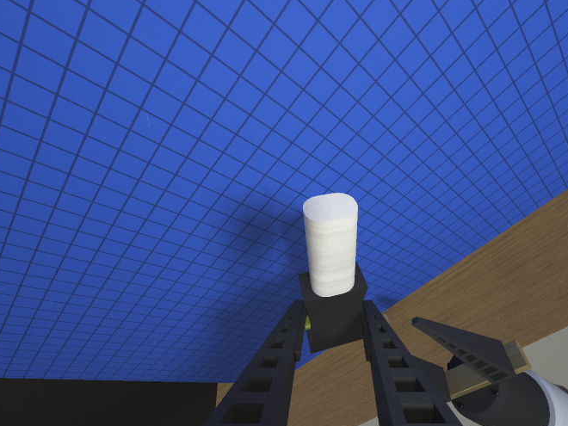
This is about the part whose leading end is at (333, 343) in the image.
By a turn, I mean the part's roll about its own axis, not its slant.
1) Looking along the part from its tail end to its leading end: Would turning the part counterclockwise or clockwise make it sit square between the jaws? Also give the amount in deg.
clockwise, 15.2°
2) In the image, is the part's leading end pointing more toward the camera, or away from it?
away
